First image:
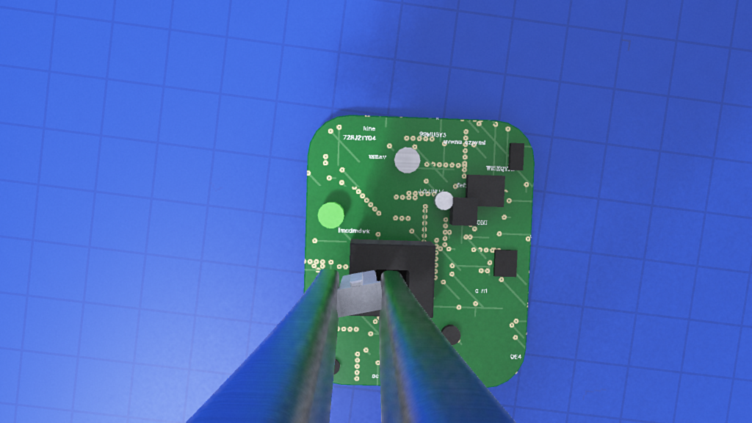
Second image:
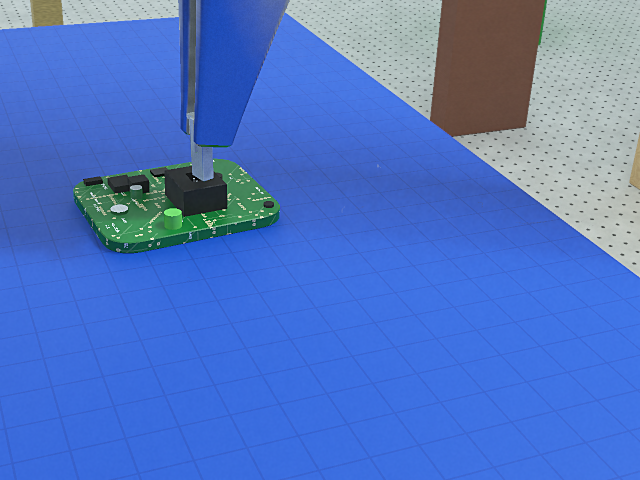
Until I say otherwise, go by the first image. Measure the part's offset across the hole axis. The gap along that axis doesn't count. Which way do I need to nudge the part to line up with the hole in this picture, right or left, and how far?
Right, 8.7 mm
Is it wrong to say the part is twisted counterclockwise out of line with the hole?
No
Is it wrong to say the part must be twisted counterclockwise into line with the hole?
Yes
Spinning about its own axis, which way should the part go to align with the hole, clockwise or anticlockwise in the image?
It should go clockwise.
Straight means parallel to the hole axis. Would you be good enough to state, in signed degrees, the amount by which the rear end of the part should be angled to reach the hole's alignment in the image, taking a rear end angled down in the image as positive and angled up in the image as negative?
+2°
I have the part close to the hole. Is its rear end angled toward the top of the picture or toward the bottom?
Top
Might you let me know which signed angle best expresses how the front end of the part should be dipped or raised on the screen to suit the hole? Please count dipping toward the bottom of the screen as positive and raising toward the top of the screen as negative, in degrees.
-2°
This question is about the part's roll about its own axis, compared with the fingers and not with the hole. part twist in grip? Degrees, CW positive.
-12°
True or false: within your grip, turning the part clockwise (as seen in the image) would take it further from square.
False
